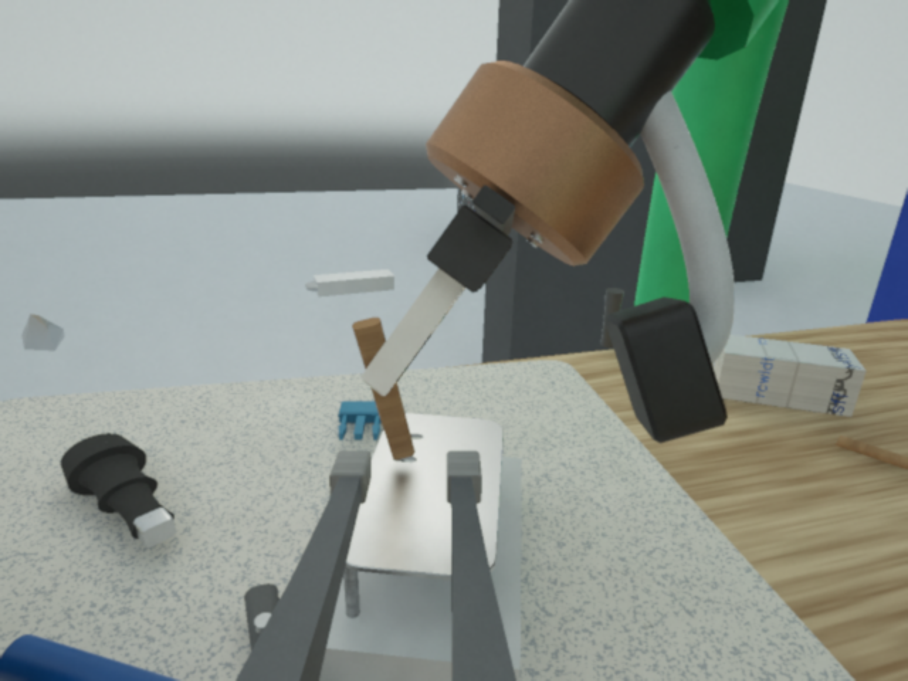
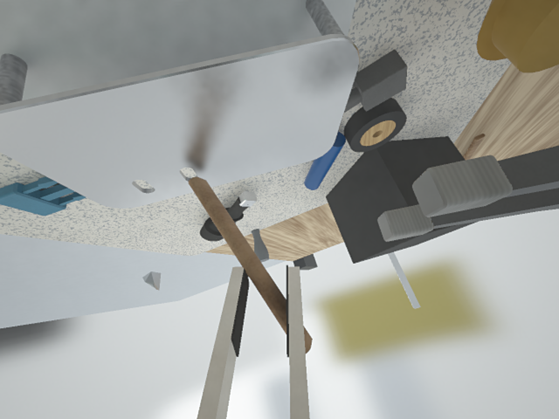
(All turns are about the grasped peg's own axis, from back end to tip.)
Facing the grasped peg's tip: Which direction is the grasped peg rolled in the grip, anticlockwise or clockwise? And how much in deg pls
clockwise, 13 deg

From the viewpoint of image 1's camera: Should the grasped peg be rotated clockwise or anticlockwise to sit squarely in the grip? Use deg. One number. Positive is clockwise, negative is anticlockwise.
+13

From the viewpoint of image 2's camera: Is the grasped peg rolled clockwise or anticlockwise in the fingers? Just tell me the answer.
anticlockwise

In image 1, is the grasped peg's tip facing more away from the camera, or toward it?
away
